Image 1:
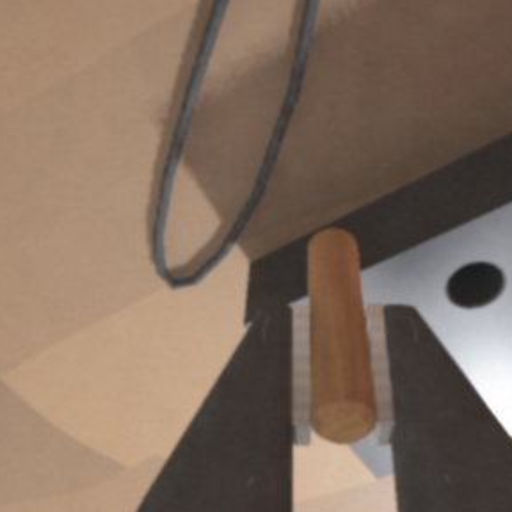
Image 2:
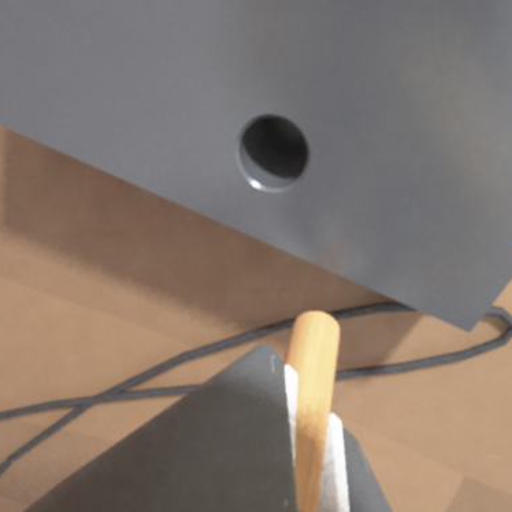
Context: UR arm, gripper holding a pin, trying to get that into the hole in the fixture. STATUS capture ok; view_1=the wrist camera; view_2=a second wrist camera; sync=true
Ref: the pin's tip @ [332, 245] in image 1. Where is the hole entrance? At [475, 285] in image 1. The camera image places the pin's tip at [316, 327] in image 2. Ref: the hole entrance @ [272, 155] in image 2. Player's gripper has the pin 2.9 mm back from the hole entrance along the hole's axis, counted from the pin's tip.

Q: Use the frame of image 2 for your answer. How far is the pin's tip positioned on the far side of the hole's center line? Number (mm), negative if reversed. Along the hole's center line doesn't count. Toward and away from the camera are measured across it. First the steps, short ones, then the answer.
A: Image 2: tip at [316, 327], hole at [272, 155]
Image 1: tip at [332, 245], hole at [475, 285]
Let g be the gap along the axis, d the offset away from image 2's camera, and s the offset to the right in image 2
s ≈ 14.9 mm
In image 2 it looks 18.1 mm out along the axis: 0.33 g + 0.9 d - 0.29 s = 18.1
In image 1 it looks -13.5 mm out along the axis: 0.65 g - 0.74 d + 0.16 s = -13.5
Solving: g = 2.8 mm, d = 23.9 mm
Answer: 23.9

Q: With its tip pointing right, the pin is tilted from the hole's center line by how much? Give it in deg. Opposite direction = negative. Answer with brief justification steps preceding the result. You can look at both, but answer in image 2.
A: Tip at [316, 327]
20 mm back along its center line: [300, 410]
If it were straight, that would be at [300, 410]
The difference has a component of 0.0 px right
At about 7.31 px/mm, that's 0.0 / 7.31 = 0.0 mm
Its tail end leans asin(0.0 / 20) = 0° that way
Answer: 0
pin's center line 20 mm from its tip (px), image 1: [337, 326]
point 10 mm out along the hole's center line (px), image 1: [487, 322]
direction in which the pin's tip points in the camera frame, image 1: [0.00, -0.68, 0.73]
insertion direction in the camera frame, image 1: [0.00, -0.68, 0.73]
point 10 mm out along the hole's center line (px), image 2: [257, 177]
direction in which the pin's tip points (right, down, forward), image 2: [0.12, -0.58, 0.81]
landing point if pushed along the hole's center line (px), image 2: [318, 318]
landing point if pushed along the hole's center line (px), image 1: [331, 235]

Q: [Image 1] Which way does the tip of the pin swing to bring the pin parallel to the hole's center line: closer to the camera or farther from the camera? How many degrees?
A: 0°
